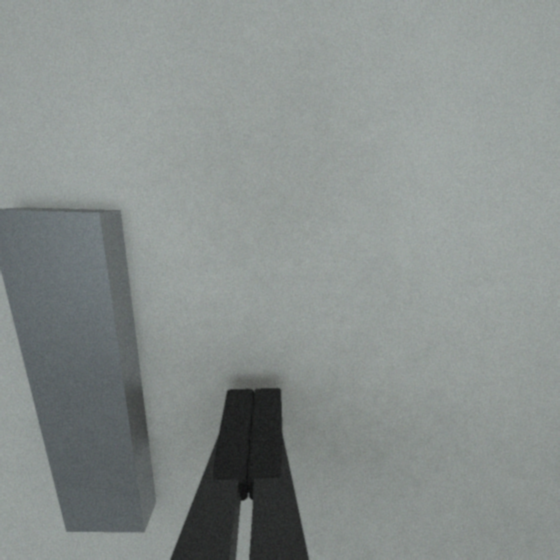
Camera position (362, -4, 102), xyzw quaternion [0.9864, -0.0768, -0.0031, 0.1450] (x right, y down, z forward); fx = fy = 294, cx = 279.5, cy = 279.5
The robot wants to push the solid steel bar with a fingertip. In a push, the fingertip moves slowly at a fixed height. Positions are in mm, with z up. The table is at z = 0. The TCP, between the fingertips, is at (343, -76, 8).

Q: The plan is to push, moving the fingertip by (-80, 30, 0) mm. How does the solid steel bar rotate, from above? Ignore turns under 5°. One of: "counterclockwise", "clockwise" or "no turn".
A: counterclockwise
